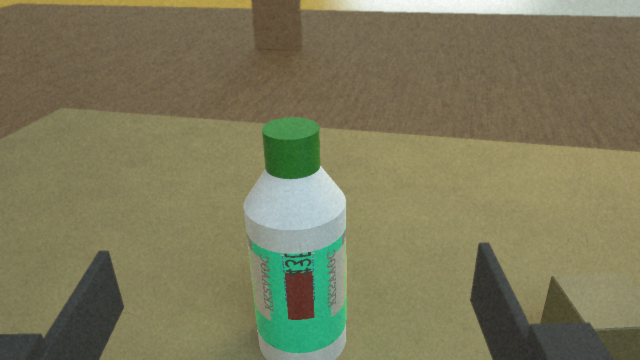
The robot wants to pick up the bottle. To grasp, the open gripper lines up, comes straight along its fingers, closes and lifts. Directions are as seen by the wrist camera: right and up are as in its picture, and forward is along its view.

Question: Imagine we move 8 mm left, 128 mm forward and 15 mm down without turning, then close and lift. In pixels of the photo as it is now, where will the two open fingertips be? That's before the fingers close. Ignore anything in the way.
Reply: (194, 260) and (389, 256)

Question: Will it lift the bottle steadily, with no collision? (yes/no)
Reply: yes

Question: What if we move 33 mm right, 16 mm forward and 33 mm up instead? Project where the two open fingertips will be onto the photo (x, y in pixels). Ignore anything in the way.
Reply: (235, 170) and (559, 162)

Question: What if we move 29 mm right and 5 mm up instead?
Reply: (213, 261) and (569, 253)

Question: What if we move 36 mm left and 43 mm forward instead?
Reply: (67, 257) and (345, 251)

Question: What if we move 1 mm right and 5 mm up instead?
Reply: (122, 260) and (477, 253)

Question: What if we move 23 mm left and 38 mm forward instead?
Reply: (95, 259) and (381, 253)

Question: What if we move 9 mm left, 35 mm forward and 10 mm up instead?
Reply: (131, 233) and (421, 227)
